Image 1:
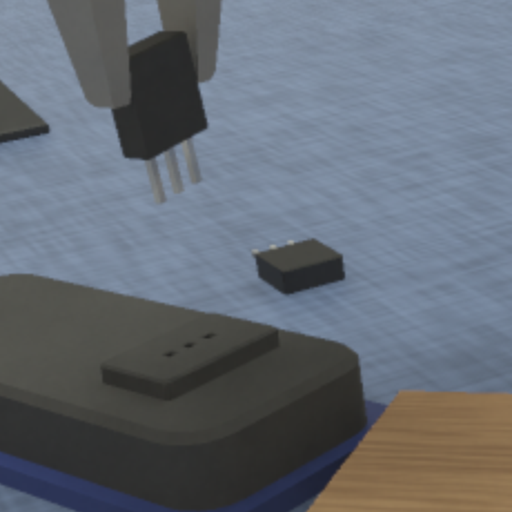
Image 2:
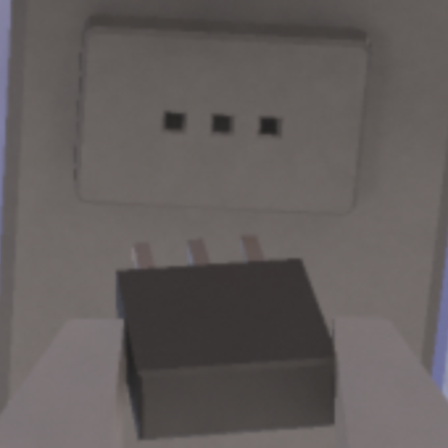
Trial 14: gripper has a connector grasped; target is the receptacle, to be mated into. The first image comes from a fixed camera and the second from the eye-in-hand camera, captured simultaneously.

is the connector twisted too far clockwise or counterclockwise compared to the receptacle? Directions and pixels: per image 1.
counterclockwise

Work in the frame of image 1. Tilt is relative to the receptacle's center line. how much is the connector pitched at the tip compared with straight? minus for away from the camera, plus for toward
-3°

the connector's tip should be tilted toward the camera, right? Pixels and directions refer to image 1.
yes

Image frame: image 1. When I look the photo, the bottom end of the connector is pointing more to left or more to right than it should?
right

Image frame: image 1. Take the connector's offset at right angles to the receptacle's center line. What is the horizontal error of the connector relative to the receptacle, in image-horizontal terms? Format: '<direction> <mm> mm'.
right 2.2 mm

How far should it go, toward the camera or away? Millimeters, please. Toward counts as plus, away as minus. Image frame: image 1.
+1.7 mm

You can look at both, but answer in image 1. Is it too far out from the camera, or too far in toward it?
Too far out from the camera, 1.7 mm.

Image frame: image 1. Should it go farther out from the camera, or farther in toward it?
Farther in toward the camera, 1.7 mm.
